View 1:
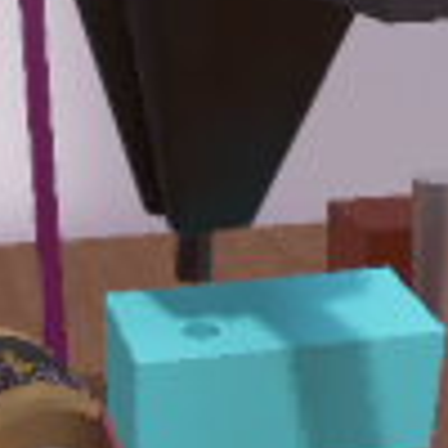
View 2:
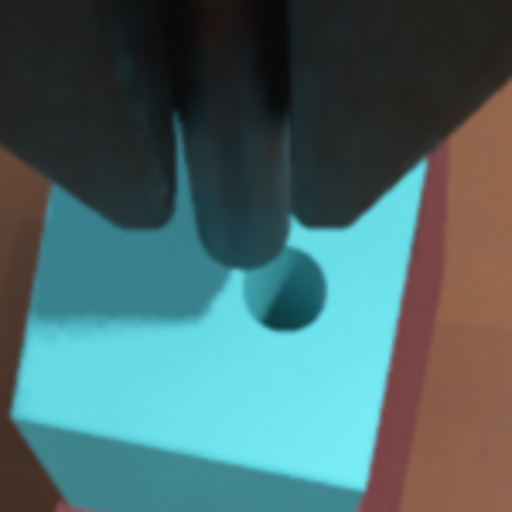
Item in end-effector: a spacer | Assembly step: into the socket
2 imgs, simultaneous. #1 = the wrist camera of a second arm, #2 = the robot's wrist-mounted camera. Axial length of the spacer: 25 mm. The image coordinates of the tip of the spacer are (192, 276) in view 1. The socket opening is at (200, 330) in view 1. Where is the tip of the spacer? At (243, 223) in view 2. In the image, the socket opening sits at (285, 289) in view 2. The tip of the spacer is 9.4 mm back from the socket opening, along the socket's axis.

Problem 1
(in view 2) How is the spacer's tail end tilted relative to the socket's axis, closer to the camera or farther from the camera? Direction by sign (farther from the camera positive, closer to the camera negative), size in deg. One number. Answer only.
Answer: 3

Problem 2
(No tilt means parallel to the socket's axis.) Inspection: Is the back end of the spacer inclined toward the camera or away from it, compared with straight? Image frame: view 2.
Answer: The back end is inclined 3° away from the camera.

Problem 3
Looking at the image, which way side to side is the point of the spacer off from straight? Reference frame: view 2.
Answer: Right

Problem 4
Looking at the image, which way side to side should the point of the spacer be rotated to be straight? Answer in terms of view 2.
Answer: Left
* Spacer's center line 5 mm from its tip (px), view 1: (194, 250)
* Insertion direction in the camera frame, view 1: [-0.01, 0.85, 0.53]
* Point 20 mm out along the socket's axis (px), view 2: (297, 117)
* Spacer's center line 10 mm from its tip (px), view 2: (234, 117)
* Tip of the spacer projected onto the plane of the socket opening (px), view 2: (244, 291)
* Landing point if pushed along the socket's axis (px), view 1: (192, 323)
